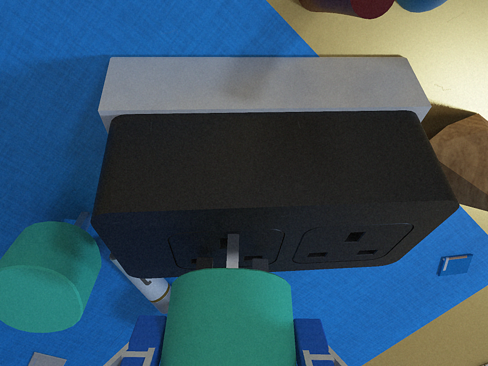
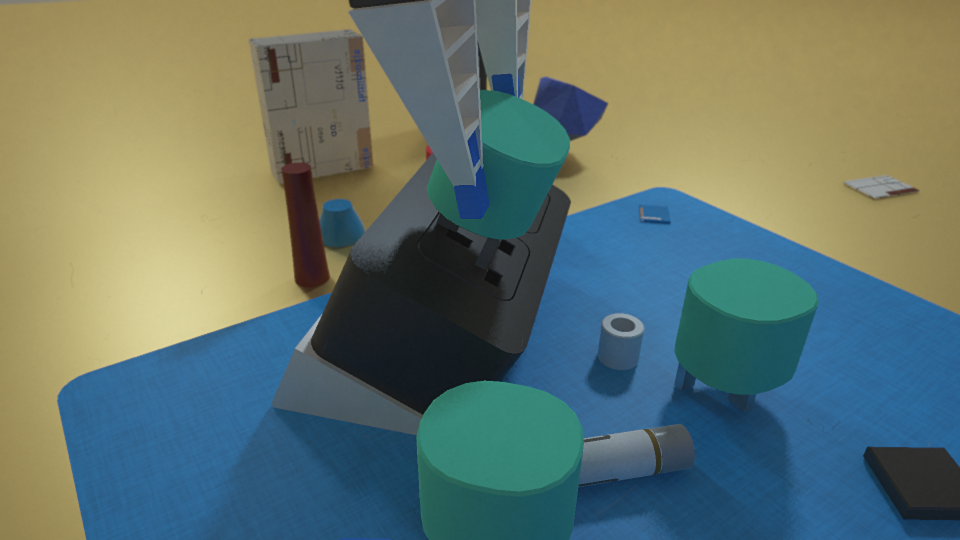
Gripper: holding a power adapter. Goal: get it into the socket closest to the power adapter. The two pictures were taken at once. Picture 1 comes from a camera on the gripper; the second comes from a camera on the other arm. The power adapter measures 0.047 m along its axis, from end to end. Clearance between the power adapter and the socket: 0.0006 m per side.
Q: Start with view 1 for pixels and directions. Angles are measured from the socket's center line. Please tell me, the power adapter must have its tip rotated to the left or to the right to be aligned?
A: To the left.
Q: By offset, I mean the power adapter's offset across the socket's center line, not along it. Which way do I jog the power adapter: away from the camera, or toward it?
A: away
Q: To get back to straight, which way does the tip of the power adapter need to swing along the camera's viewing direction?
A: Toward the camera
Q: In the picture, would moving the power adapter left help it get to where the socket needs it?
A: Yes
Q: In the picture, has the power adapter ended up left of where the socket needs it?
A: No
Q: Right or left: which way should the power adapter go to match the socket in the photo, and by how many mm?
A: Left, 2.3 mm
